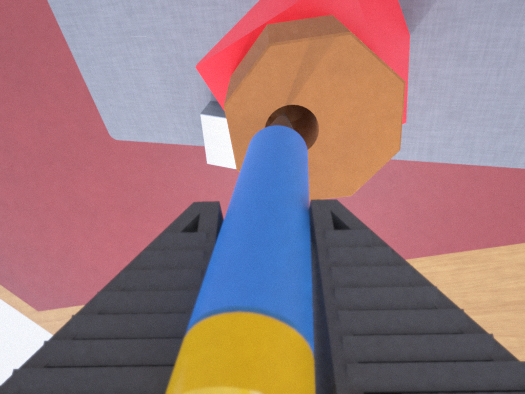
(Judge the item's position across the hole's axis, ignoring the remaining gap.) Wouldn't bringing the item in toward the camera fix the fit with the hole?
No
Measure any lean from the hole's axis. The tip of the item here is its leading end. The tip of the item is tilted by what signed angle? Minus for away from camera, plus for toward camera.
-5°
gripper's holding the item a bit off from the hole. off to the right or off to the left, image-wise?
to the left
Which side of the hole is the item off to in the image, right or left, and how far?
Left, 2 mm
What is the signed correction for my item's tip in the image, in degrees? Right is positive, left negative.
-5°
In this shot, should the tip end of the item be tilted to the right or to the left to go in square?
It should be tilted to the left.
